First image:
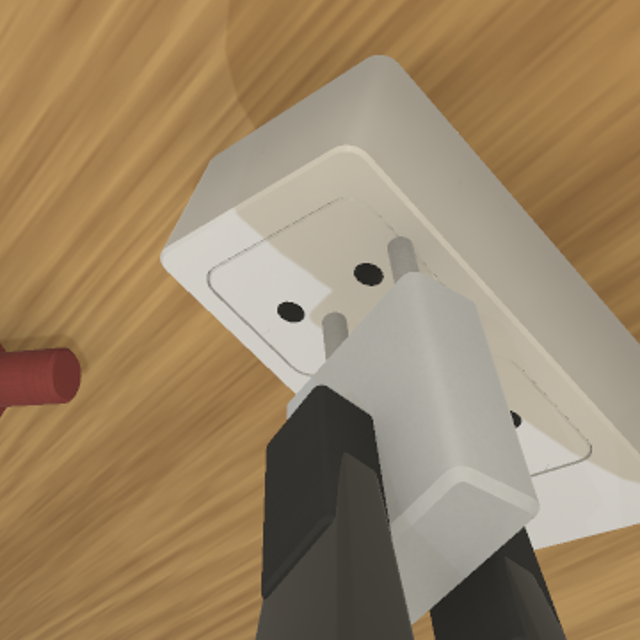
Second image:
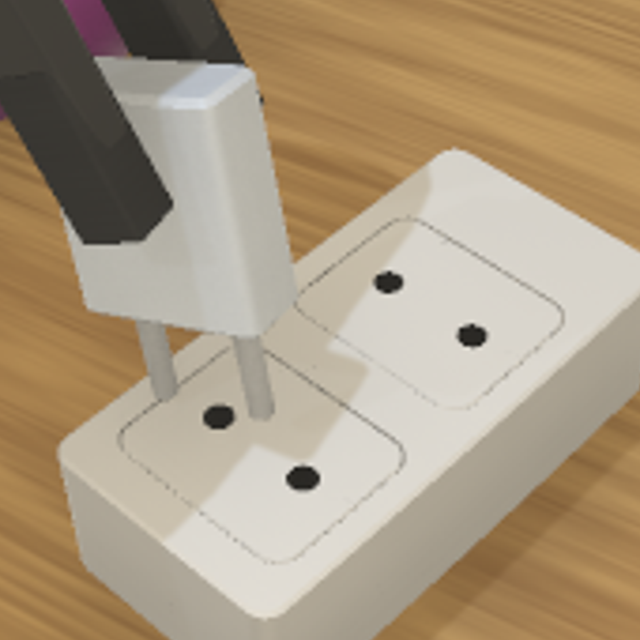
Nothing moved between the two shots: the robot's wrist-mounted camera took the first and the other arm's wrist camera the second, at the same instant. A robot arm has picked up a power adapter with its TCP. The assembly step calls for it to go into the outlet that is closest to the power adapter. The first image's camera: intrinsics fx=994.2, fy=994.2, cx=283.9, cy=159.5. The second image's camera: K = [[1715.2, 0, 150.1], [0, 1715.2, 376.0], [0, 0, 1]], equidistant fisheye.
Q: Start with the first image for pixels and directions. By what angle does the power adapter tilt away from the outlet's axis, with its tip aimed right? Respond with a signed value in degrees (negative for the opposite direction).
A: -15
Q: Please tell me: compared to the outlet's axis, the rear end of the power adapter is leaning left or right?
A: Right
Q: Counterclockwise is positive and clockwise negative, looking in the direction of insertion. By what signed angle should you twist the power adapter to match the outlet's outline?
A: -14°
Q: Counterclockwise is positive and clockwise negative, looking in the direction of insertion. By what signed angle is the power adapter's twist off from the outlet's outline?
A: +14°
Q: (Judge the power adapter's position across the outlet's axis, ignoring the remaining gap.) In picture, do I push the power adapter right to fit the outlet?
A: No
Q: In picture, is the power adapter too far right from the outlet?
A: Yes
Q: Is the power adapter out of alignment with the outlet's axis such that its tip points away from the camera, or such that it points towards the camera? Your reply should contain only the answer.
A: Away
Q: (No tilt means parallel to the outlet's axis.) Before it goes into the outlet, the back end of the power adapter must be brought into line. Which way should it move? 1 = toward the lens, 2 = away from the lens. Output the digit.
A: 2
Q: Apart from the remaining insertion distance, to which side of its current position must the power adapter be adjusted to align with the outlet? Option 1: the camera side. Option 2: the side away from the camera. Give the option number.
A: 2
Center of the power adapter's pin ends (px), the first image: [366, 283]
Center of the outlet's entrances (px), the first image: [328, 293]
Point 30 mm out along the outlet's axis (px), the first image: [287, 424]
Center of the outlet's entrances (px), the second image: [260, 447]
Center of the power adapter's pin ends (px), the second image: [214, 404]
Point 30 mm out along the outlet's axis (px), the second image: [249, 318]
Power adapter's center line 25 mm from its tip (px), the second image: [183, 270]
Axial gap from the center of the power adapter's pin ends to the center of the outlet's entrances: 3 mm
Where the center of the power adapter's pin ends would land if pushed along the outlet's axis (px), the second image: [215, 416]
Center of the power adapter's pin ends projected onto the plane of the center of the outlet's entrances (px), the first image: [369, 272]
